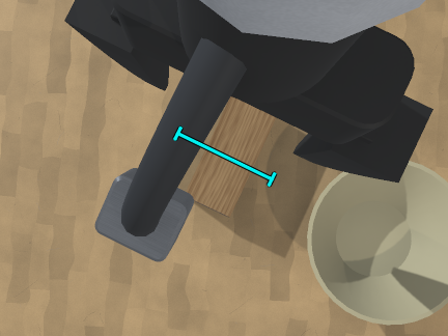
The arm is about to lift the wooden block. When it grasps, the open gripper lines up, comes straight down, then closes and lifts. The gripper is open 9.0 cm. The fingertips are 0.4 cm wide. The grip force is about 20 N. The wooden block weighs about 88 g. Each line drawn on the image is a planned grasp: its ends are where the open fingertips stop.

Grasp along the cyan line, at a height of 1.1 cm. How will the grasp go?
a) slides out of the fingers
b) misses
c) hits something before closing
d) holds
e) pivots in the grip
d
